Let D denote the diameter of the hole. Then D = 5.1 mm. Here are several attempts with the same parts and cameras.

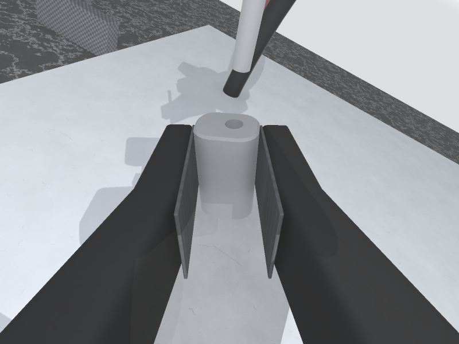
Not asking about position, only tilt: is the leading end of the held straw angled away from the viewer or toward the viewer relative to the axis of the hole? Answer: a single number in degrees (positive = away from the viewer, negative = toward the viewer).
6
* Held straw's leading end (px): [240, 67]

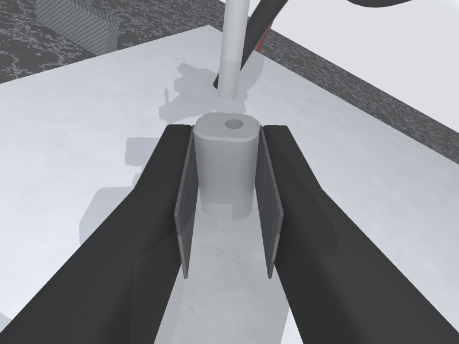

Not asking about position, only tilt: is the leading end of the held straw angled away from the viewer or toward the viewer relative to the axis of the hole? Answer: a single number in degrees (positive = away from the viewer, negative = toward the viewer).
-3
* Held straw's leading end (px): [226, 96]
